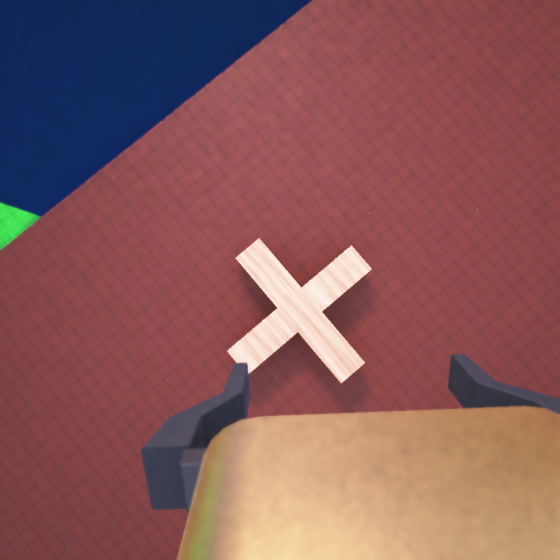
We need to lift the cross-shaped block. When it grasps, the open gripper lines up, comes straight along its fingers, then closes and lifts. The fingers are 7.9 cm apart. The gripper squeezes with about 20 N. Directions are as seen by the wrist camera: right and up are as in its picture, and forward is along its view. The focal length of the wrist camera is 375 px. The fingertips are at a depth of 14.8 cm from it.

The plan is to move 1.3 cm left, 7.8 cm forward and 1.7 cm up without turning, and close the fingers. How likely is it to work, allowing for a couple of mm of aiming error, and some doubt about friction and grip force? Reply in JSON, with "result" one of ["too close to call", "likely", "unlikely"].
{"result": "too close to call"}

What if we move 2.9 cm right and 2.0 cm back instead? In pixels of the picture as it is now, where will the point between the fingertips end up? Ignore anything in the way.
(443, 390)

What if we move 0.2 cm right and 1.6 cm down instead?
(353, 414)

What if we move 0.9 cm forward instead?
(345, 370)

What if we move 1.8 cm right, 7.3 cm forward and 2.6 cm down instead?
(356, 388)
